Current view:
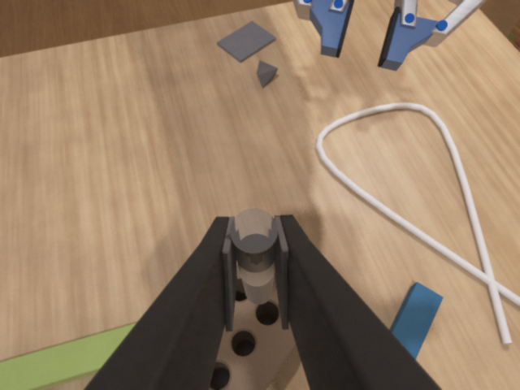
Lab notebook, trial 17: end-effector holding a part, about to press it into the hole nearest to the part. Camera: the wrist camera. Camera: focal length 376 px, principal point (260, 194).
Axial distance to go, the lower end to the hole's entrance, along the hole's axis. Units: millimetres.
Can't tell exactly from nearly end-on: probably 26 to 50 mm. A side view would settle it.
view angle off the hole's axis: 11.7°
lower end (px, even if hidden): (258, 290)

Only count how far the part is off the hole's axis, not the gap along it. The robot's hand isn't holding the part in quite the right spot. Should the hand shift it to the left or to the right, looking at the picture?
It should shift it to the right.
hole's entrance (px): (267, 312)

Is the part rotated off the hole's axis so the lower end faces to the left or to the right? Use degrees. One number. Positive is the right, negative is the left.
0.8
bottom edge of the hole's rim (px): (267, 325)
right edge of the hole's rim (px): (279, 312)
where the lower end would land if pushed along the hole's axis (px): (258, 309)

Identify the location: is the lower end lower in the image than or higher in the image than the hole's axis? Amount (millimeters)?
higher, 1.6 mm

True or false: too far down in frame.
False
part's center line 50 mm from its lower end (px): (256, 263)

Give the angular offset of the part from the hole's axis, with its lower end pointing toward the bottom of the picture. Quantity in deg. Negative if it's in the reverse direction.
-4.0

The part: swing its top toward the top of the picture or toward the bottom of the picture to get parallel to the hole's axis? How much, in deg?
up, 4.0°
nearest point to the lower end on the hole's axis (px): (268, 294)
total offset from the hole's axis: 5.0 mm
